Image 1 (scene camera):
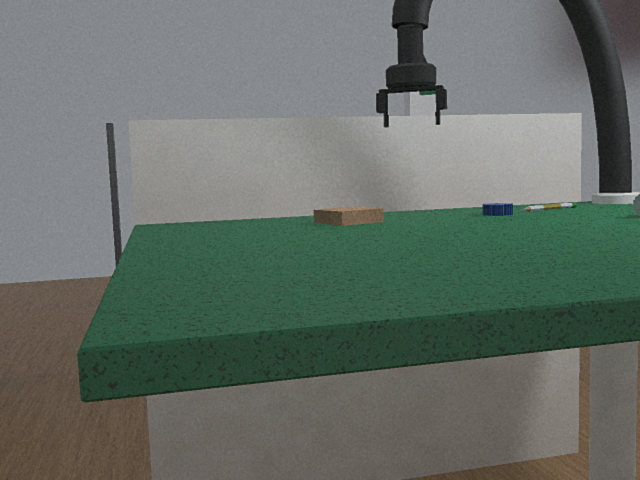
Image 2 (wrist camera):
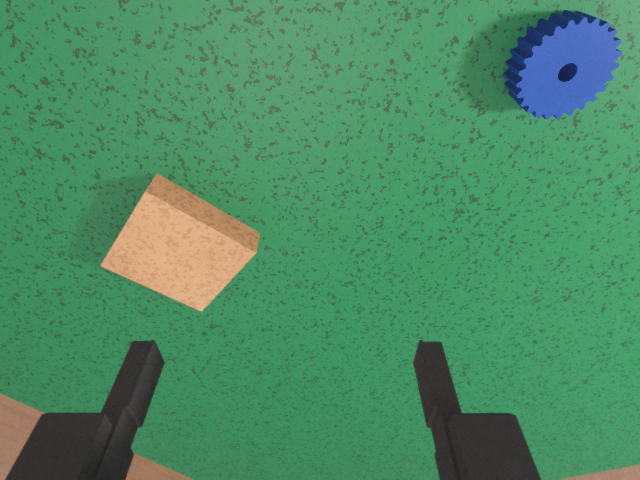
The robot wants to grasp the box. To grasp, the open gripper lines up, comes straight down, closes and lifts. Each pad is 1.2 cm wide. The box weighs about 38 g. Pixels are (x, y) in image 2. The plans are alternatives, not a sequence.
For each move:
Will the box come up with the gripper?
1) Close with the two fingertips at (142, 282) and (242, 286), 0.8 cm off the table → No
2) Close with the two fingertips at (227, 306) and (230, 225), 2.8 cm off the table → No
